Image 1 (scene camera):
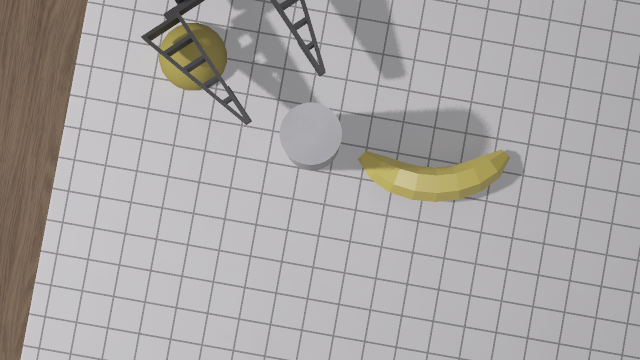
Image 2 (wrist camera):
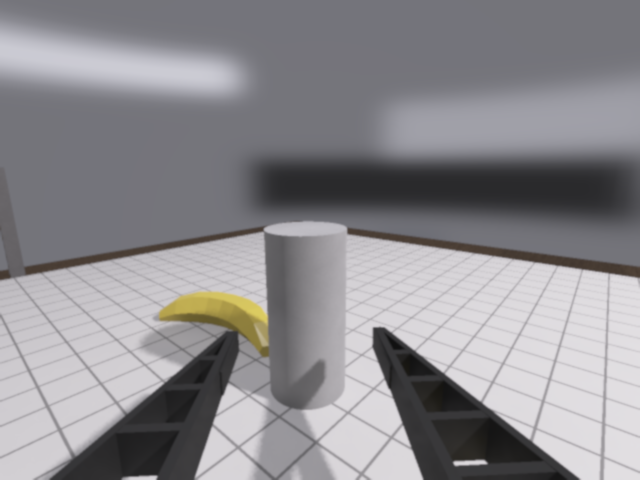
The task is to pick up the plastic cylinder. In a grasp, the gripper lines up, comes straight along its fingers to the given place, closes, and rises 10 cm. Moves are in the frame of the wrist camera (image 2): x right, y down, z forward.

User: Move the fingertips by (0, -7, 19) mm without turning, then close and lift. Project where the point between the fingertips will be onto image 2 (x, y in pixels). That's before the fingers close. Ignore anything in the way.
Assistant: (308, 317)

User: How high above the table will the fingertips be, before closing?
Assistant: 55 mm

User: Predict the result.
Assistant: It slips out as the fingers close.
